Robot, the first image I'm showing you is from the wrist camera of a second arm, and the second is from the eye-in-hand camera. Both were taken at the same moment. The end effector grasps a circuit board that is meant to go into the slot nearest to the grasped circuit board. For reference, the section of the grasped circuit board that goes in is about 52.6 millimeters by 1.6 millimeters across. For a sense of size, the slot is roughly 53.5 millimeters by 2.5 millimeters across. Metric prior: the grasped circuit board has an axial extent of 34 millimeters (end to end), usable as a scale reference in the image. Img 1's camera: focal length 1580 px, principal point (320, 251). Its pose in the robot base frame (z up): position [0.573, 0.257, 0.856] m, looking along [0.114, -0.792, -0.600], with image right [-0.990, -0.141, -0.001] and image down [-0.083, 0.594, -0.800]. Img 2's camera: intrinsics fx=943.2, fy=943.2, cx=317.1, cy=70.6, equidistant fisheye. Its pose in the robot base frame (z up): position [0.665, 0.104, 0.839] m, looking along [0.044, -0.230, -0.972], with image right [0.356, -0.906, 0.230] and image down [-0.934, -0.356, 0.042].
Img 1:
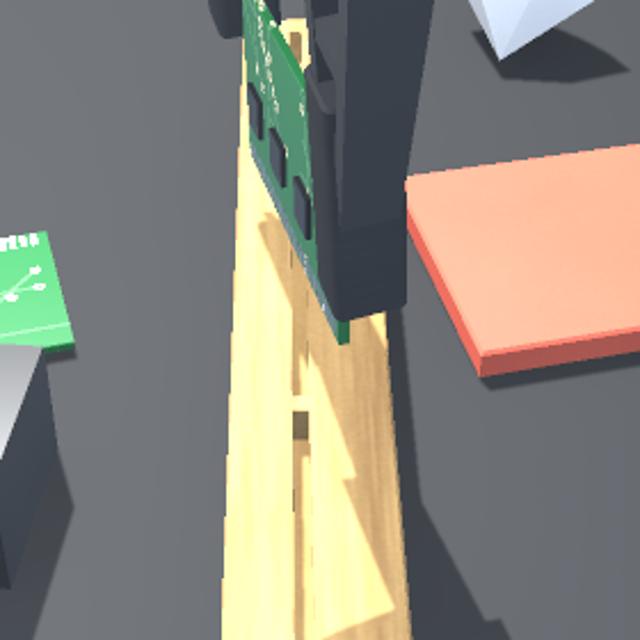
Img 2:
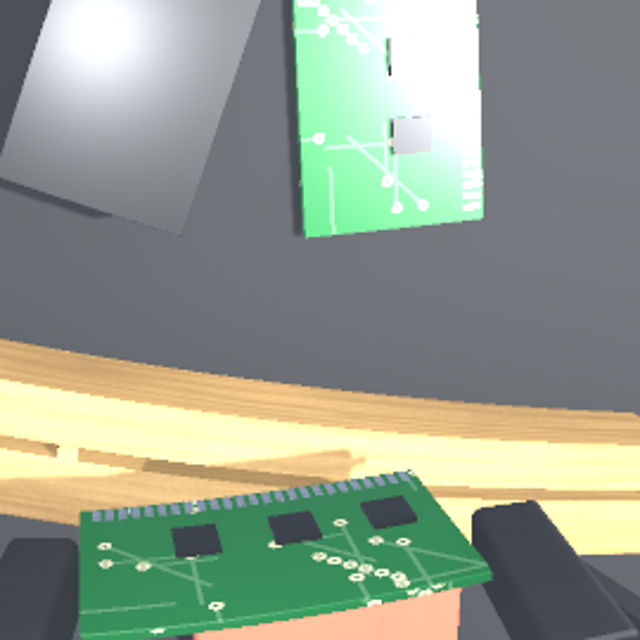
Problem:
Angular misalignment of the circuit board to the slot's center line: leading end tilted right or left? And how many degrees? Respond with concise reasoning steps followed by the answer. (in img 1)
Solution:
Leading end at (295, 242)
30 mm back along its center line: (290, 78)
If it were straight, that would be at (293, 77)
The difference has a component of 3.1 px left
At about 6.81 px/mm, that's 3.1 / 6.81 = 0.5 mm
Its rear end leans asin(0.5 / 30) = 1° that way, so its leading end points right
Final answer: right, 1°
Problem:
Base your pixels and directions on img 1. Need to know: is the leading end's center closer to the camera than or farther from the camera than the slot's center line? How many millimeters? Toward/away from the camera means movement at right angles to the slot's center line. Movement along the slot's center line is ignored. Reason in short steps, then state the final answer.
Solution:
Img 1: leading end at (295, 242), slot at (298, 284)
Img 2: leading end at (249, 497), slot at (241, 476)
Let g be the gap along the axis, d the offset away from img 1's camera, and s the offset to the right in img 1
s ≈ -0.4 mm
In img 1 it looks 6.7 mm out along the axis: 0.79 g + 0.62 d = 6.7
In img 2 it looks 0.1 mm across the axis (right is positive): 0.88 d - 0.47 s = 0.1
Solving: g = 8.6 mm, d = -0.1 mm
Final answer: closer, 0.1 mm
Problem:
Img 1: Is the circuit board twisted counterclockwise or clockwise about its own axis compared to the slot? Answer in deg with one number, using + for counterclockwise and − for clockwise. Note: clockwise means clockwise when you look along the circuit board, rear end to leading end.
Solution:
15
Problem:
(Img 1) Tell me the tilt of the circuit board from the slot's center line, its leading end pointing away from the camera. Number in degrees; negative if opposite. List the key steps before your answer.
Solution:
If it were straight, the circuit board would be seen about 53° from end-on
It's seen about 53° from end-on
Its rear end leans 53 - 53 = 0°
Final answer: 0
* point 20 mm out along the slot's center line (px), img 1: (297, 182)
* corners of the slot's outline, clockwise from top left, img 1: (290, 190), (304, 190), (309, 395), (292, 396)
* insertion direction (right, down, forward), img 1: [0.00, 0.80, 0.60]
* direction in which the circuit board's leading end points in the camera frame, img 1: [0.02, 0.80, 0.61]
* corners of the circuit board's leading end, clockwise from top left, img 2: (83, 510), (407, 469), (407, 477), (85, 519)
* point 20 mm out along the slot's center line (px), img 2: (262, 535)
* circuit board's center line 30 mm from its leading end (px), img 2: (288, 600)
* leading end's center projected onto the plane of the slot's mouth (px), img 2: (240, 473)
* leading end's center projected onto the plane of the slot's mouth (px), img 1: (296, 284)
